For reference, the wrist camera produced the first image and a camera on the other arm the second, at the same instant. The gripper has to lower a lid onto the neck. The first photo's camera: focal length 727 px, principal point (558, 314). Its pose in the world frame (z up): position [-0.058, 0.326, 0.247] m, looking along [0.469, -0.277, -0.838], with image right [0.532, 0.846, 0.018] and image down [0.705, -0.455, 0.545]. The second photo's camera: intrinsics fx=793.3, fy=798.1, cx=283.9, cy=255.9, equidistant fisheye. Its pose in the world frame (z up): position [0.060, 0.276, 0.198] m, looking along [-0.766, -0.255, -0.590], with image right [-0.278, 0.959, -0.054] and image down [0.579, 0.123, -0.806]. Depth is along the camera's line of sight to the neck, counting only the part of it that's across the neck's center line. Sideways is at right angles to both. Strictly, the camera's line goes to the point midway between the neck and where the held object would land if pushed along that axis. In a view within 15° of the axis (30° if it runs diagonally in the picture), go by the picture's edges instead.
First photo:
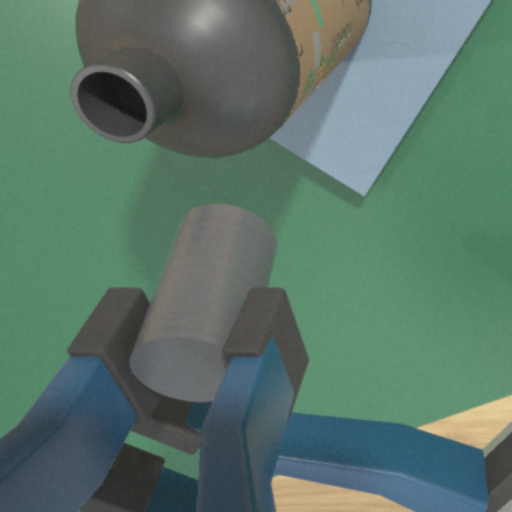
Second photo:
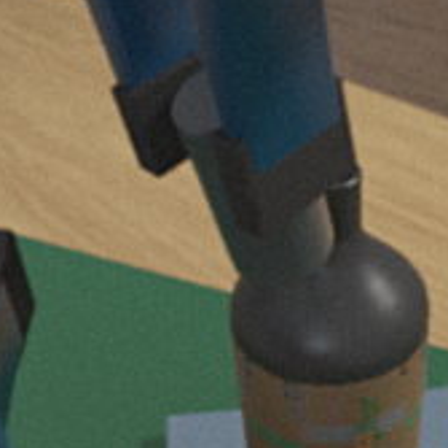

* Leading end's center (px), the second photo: (281, 244)
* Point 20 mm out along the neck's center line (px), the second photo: (322, 71)
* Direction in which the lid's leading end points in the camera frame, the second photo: [0.20, 0.63, 0.75]
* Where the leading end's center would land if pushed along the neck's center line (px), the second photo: (281, 257)
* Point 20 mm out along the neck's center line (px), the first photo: (44, 146)
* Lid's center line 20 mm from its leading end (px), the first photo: (205, 319)
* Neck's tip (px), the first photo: (112, 105)
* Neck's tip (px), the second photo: (326, 170)
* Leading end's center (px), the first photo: (229, 238)

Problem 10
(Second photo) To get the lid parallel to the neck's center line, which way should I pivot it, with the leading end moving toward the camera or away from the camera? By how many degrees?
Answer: Toward, 13.9°

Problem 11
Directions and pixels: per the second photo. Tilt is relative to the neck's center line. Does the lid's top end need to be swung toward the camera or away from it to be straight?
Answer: The top end needs to be swung away from the camera.

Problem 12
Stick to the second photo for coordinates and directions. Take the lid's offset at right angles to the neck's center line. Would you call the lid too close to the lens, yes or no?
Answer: Yes

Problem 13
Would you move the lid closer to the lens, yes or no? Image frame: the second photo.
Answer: No
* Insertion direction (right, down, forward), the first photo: [-0.02, -0.54, 0.84]

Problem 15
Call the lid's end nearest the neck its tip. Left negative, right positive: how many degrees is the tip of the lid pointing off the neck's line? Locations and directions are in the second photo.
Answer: 8.7°

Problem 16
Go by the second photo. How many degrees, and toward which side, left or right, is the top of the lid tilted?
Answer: 8.7 degrees, left
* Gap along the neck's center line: 2.5 mm

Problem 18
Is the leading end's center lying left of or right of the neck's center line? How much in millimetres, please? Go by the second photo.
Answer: Left, 8.3 mm

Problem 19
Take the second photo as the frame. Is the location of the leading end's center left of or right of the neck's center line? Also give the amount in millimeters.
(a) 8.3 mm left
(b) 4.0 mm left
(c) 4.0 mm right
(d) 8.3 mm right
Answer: a
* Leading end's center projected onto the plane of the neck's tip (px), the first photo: (233, 232)
